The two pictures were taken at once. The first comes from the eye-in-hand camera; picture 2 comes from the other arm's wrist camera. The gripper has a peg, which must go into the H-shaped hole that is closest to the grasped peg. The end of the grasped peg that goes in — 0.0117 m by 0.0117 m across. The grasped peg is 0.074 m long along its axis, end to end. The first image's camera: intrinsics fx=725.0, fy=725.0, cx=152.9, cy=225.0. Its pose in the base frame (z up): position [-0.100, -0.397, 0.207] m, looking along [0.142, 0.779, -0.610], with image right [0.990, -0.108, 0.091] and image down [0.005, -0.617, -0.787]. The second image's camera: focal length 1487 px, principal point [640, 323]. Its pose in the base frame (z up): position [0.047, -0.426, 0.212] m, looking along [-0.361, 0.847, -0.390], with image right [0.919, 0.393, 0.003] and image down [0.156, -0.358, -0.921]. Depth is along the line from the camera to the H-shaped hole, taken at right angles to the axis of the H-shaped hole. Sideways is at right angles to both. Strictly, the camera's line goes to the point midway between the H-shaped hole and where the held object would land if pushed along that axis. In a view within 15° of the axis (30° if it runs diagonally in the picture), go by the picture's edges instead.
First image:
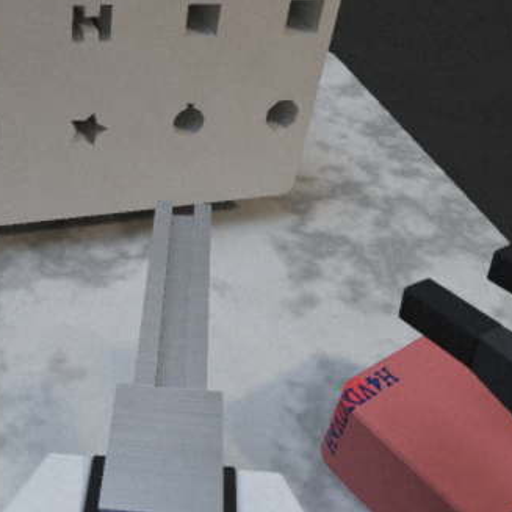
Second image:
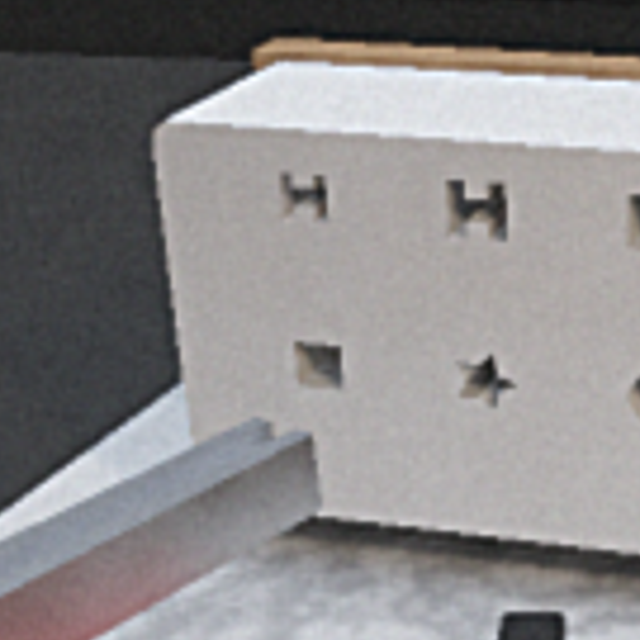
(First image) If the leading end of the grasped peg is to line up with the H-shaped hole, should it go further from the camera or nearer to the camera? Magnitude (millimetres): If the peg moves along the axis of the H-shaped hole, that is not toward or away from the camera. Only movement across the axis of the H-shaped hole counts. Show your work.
The first image: tip at [182, 224], H-shaped hole at [92, 24]
The second image: tip at [288, 462], H-shaped hole at [476, 211]
Let g be the gap along the axis, d the offset away from the first image's camera, and s the offset to the right in the first image
s ≈ -4.4 mm
In the first image it looks 45.5 mm out along the axis: 0.45 g + 0.89 d + 0.02 s = 45.5
In the second image it looks 6.2 mm across the axis (right is positive): 0.96 d + 0.29 s = 6.2
Solving: g = 85.9 mm, d = 7.8 mm
Answer: 7.8 mm nearer
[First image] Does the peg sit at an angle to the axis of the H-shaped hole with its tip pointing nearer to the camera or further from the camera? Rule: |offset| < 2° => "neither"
further
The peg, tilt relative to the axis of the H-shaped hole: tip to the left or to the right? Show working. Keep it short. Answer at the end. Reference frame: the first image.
Tip at [182, 224]
50 mm back along its center line: [168, 409]
If it were straight, that would be at [279, 405]
The difference has a component of 96.8 px to the left
At about 6.05 px/mm, that's 96.8 / 6.05 = 16.0 mm
Its back end leans asin(16.0 / 50) = 19° that way, so its tip points to the right
Answer: right
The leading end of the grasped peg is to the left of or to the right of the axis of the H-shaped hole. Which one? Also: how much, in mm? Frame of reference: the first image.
4.4 mm left
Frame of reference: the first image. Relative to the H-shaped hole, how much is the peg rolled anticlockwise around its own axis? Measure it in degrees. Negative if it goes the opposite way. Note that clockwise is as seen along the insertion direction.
3
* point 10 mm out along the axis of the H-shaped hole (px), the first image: [100, 38]
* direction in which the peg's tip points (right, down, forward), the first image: [0.08, -0.60, 0.79]
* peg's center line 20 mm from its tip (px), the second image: [176, 522]
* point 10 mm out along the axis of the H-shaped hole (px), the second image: [459, 227]
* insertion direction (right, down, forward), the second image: [0.21, -0.38, 0.90]
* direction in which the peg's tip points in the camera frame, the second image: [0.56, -0.32, 0.77]
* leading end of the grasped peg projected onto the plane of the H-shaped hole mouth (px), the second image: [478, 255]
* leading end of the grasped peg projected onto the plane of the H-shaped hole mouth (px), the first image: [90, 52]
